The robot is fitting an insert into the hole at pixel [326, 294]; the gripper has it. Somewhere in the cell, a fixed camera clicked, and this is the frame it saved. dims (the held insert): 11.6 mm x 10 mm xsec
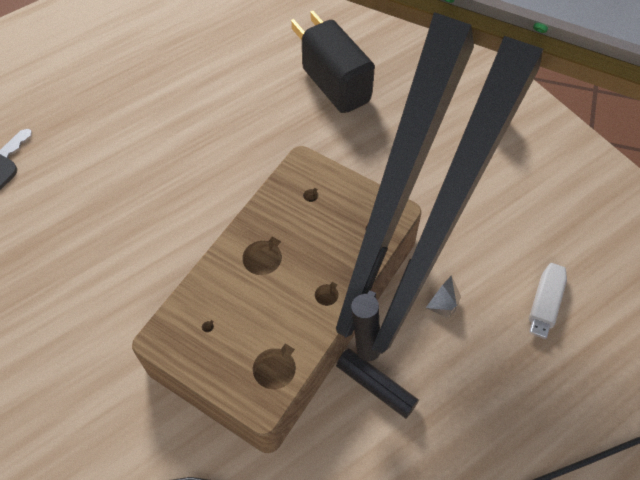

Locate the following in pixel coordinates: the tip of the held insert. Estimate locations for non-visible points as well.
(368, 350)
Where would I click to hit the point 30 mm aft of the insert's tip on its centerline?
(365, 315)
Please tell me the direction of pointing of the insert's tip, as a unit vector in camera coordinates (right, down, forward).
[0.09, 0.56, 0.82]
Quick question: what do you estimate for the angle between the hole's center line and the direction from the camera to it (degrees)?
26°
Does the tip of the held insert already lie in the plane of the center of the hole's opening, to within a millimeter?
Yes
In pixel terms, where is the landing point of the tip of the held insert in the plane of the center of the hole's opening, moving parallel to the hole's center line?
(368, 350)
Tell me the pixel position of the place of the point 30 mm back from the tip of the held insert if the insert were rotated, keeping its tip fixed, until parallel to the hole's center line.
(373, 320)
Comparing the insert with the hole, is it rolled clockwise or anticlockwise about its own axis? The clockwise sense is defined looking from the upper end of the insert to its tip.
Anticlockwise
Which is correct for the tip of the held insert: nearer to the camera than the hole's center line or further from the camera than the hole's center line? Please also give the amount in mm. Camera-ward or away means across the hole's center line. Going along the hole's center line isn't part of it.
Nearer, 24.1 mm
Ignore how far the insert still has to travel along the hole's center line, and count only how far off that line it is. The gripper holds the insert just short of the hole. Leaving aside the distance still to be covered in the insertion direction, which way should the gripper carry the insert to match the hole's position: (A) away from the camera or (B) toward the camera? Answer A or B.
A
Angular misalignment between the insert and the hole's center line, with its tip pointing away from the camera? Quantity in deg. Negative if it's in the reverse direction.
-3
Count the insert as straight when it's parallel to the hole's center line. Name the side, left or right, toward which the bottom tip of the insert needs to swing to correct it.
left
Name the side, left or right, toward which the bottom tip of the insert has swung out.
right
